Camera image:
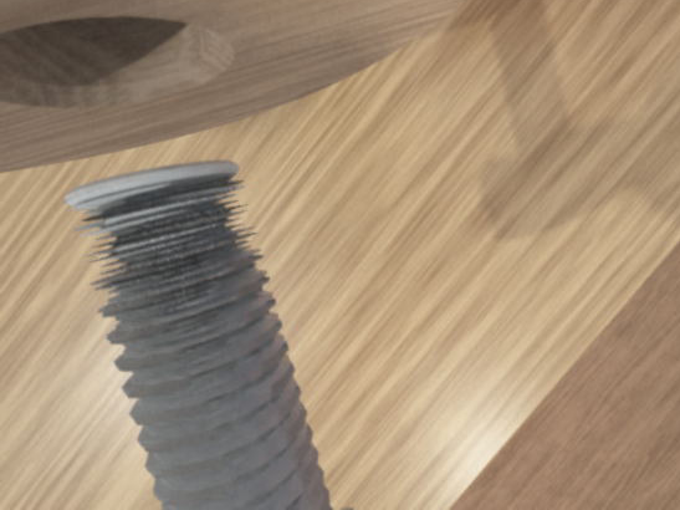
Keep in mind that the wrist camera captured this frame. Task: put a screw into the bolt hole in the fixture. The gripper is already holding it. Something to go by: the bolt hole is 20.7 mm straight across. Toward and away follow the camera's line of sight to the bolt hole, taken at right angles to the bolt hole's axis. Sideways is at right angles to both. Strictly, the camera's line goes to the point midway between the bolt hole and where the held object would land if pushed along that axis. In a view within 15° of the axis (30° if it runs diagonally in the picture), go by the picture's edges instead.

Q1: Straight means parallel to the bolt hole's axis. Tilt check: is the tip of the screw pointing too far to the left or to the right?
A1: right

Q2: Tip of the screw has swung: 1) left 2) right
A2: 2

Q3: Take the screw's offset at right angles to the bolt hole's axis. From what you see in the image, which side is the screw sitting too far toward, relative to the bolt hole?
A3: The right

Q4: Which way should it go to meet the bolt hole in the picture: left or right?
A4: Left

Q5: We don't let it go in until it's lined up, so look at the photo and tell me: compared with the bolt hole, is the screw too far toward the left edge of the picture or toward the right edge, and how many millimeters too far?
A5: Toward the right edge, 0.8 mm

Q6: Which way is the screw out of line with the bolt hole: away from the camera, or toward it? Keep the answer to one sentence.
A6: It is out of line away from the camera.

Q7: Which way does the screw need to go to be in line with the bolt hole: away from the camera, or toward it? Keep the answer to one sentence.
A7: It needs to go toward the camera.

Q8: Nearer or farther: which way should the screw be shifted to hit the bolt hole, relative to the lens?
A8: Nearer
